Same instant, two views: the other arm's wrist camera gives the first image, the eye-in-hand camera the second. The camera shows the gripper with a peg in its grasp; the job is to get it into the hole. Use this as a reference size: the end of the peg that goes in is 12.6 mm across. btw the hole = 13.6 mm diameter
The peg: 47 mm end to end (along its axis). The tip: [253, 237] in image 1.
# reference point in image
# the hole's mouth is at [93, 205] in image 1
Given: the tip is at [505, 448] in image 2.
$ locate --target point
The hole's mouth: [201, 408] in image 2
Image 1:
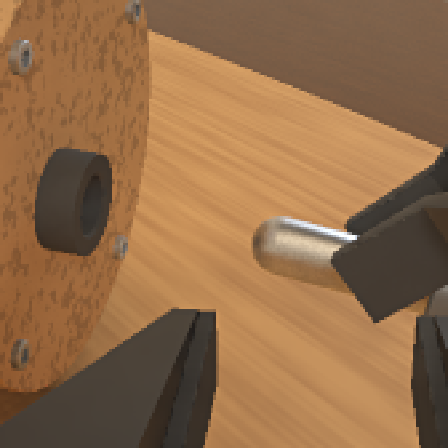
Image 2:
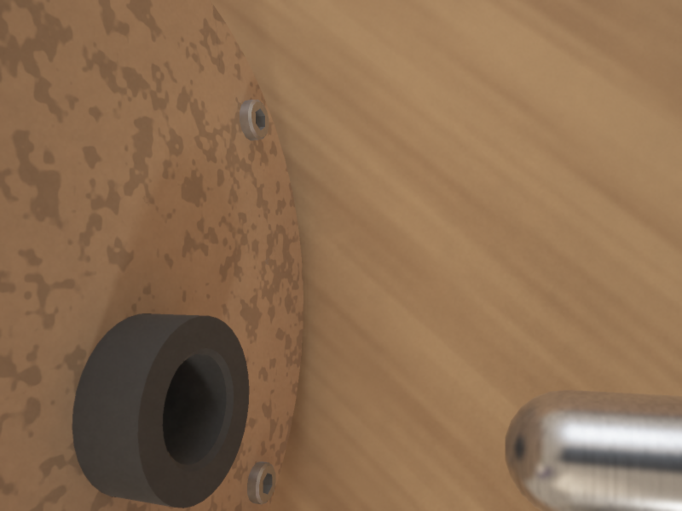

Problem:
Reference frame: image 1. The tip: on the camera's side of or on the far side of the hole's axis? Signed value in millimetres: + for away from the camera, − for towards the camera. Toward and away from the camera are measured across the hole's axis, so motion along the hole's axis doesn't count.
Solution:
-1

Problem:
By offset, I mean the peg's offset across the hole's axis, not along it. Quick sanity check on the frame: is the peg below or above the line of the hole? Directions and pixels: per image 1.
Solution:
Below

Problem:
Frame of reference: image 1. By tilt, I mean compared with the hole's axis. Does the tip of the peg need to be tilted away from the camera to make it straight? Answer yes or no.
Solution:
yes

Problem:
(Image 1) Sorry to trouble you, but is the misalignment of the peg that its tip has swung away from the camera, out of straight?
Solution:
No

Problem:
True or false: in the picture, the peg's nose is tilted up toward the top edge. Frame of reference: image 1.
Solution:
True

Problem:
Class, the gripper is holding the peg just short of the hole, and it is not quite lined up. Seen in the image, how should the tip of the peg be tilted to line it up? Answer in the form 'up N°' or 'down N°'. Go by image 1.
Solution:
down 5°
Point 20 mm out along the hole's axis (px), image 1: [178, 220]
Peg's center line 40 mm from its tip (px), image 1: [434, 287]
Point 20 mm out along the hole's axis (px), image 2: [349, 423]
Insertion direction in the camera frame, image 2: [-0.93, 0.01, 0.38]
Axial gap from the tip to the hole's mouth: 37 mm
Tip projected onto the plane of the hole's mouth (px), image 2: [203, 416]
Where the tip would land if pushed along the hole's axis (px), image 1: [91, 208]
